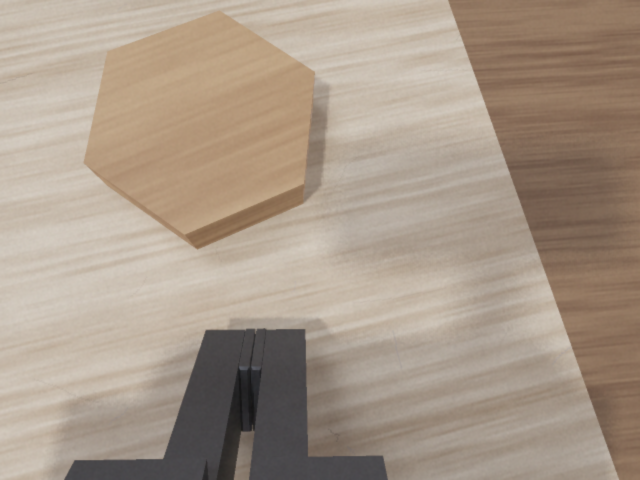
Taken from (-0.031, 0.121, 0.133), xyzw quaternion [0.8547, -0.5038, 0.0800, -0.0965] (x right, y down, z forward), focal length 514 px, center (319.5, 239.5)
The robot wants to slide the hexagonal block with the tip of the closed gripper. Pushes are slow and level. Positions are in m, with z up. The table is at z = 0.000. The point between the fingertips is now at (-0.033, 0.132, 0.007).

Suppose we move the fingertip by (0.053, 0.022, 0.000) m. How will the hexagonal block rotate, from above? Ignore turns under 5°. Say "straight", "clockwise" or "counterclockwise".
counterclockwise

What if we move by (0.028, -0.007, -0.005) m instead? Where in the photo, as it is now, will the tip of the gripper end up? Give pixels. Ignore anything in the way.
(334, 275)
